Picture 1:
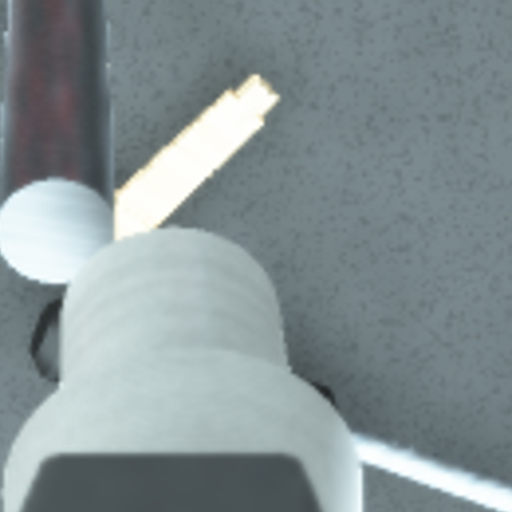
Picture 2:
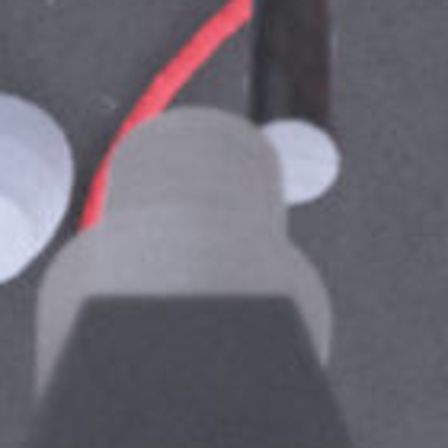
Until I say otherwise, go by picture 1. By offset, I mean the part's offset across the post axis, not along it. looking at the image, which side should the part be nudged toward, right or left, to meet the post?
left
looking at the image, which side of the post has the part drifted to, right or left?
right
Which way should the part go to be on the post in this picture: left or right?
left
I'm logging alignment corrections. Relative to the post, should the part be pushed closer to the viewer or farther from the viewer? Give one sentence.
It should be pushed closer to the viewer.
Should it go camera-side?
Yes.
